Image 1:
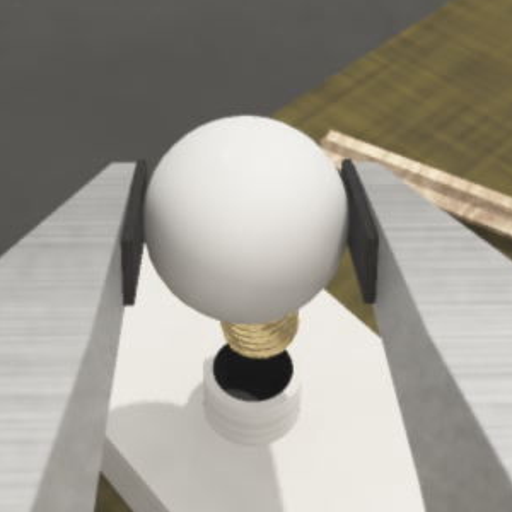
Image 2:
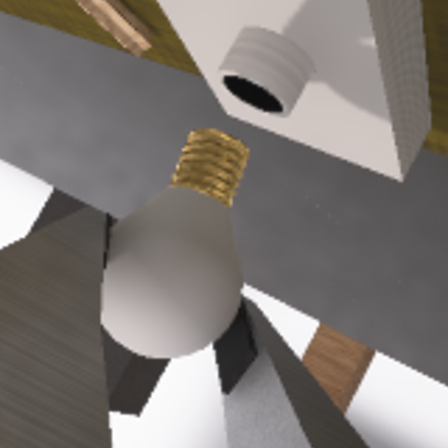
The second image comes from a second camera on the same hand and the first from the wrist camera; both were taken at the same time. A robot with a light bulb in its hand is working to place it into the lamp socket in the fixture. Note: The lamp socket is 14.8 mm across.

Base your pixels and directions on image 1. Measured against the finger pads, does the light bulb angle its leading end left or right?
Right
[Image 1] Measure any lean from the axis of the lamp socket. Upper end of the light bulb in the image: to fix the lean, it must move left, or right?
right
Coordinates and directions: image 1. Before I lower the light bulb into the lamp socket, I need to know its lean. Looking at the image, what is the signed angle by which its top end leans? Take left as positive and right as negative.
5°
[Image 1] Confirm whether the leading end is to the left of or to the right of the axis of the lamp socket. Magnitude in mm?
Right, 1.0 mm
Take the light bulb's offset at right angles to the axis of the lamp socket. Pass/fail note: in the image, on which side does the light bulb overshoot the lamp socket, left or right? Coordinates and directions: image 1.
Right
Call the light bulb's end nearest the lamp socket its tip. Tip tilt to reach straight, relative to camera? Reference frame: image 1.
10° toward the camera.
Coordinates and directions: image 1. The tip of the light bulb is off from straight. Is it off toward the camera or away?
away
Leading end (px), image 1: (260, 323)
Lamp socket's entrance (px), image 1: (253, 367)
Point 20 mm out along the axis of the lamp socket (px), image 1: (255, 295)
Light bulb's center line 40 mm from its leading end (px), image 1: (241, 187)
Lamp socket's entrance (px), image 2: (252, 94)
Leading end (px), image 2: (220, 143)
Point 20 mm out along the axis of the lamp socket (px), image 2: (207, 174)
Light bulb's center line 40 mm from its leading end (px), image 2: (152, 318)
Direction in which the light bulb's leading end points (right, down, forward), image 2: [0.36, -0.89, 0.27]
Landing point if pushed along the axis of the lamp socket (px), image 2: (249, 92)
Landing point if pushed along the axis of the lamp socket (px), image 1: (258, 369)
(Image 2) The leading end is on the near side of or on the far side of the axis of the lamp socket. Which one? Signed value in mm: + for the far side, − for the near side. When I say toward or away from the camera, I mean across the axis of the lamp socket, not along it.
-0.6
